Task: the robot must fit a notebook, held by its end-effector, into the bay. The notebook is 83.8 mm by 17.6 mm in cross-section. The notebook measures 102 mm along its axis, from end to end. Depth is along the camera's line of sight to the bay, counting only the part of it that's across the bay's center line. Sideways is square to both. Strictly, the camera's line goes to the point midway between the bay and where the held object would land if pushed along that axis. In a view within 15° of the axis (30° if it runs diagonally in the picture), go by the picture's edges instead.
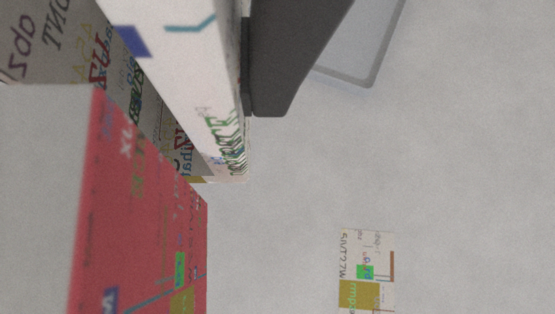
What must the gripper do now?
Tilt the notebook's tail end 2° left, pivoting on its leading end. Roll it 2° counterclockwise, as seen from its tail end. Shift the notebook 2 mm left and 6 mm to the near side. Then slide it straight in.
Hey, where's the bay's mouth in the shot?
[139, 132]
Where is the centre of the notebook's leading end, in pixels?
[143, 176]
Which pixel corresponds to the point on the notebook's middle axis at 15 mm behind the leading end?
[139, 245]
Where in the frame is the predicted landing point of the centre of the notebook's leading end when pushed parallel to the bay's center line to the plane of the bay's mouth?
[147, 141]
